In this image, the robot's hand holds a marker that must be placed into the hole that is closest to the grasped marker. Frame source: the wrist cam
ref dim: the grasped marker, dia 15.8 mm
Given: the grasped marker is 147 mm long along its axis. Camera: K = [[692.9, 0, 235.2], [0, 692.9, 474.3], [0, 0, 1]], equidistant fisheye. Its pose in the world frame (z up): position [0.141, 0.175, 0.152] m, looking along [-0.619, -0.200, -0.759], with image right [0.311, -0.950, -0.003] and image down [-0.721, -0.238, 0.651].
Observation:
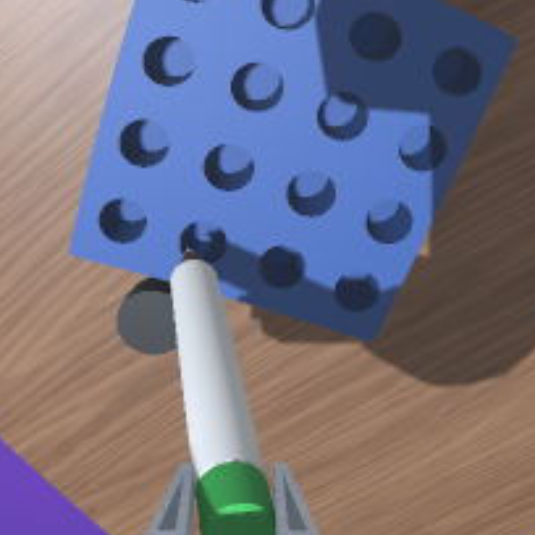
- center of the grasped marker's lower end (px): x=188, y=250
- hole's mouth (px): x=203, y=243
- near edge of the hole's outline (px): x=206, y=221
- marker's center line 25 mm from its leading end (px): x=193, y=277
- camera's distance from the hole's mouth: 26.8 cm
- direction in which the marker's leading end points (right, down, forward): [-0.13, -0.65, 0.75]
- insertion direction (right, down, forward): [0.00, -0.65, 0.76]

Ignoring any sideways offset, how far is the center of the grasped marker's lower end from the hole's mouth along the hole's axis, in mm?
Unclear at this size: roughly 0 to 21 mm. A closer look would settle it.
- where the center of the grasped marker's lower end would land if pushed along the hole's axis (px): x=189, y=244
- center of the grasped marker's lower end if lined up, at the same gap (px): x=202, y=249
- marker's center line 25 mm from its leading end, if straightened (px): x=183, y=277

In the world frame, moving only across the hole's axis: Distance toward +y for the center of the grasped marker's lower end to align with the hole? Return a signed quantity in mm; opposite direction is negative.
-5

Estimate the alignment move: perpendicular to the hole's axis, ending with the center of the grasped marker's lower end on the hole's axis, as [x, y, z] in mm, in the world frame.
[2.1, -4.9, 0.0]

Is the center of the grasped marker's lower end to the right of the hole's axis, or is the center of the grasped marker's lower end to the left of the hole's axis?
left

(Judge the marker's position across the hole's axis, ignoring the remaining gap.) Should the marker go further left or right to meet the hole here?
right

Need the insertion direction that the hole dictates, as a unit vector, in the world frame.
[0.00, 0.00, -1.00]

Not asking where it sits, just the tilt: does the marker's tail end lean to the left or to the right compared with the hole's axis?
right

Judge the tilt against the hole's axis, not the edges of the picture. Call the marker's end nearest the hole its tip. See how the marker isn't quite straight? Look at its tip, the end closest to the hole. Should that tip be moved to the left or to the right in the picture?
Right

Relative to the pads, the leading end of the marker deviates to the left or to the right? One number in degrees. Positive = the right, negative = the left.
-7.7

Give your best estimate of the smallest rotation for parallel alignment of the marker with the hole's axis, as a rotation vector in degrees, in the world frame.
[-7, -2, 0]

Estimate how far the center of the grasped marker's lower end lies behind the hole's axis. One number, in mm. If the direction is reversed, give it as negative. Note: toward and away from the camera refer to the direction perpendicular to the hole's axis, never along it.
1
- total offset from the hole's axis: 5 mm
